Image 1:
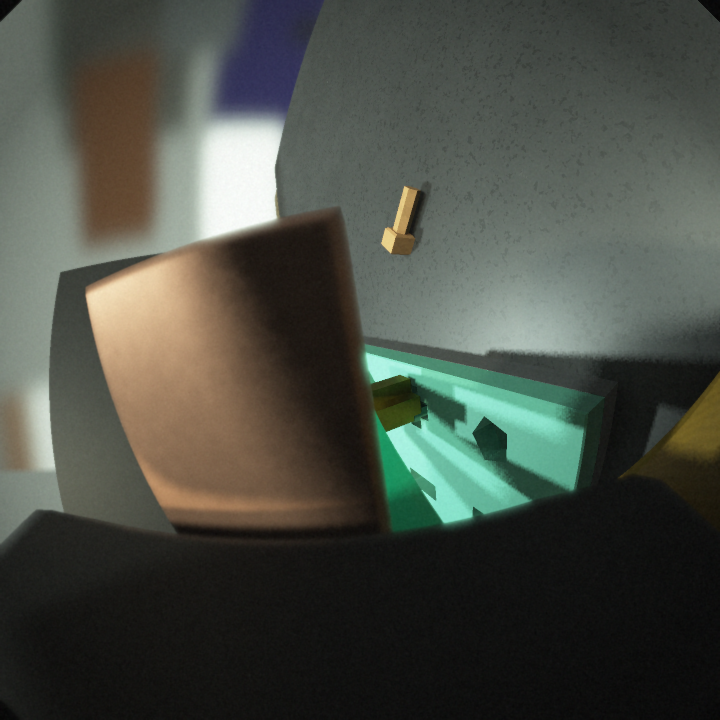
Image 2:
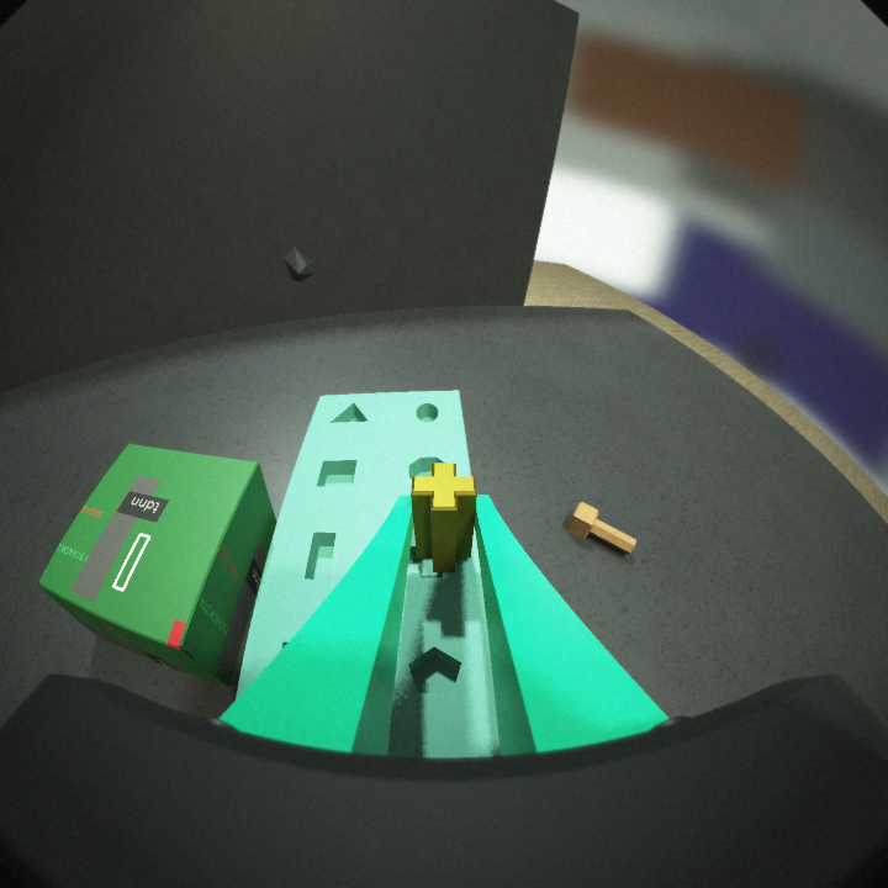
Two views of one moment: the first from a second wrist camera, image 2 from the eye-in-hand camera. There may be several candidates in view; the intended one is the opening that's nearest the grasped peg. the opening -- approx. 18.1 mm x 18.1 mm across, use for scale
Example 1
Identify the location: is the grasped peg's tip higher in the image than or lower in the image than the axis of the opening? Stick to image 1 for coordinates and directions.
higher

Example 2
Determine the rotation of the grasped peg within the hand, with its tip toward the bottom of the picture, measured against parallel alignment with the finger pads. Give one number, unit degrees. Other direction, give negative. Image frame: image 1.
0

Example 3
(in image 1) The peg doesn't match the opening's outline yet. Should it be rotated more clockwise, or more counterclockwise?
It should be rotated more counterclockwise.

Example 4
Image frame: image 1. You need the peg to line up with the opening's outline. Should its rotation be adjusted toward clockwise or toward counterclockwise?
It should be adjusted toward counterclockwise.

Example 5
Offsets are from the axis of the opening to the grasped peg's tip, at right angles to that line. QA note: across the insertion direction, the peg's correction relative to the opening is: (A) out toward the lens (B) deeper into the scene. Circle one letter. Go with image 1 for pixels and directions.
B

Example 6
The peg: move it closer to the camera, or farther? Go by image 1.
Farther

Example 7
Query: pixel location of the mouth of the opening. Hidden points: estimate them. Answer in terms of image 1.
(414, 406)

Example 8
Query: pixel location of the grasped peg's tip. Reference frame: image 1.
(409, 397)

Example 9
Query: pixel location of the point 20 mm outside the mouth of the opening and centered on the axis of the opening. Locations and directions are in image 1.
(369, 422)

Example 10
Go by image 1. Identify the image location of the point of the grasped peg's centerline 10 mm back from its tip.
(386, 405)

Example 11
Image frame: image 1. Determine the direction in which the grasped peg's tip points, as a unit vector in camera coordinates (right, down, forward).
[0.90, -0.25, 0.37]

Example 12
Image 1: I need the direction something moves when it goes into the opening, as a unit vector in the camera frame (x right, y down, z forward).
[0.90, -0.25, 0.37]

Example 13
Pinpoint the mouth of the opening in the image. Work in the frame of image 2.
(430, 554)

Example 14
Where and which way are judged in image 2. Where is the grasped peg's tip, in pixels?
(444, 551)

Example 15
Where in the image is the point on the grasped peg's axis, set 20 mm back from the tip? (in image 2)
(444, 514)

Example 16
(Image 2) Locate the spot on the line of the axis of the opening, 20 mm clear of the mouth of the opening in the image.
(429, 518)

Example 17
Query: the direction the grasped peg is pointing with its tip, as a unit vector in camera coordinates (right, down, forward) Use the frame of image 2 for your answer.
[0.00, 0.76, 0.65]

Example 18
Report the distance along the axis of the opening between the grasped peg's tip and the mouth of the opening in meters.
0.0017 m

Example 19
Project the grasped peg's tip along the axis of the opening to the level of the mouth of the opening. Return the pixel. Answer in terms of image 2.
(444, 553)

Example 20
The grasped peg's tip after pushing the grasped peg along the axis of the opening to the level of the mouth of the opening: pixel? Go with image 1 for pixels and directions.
(412, 395)

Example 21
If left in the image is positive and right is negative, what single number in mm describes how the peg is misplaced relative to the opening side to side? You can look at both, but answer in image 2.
-4.5 mm

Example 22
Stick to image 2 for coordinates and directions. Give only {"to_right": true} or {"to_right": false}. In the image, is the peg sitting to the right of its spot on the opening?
{"to_right": true}
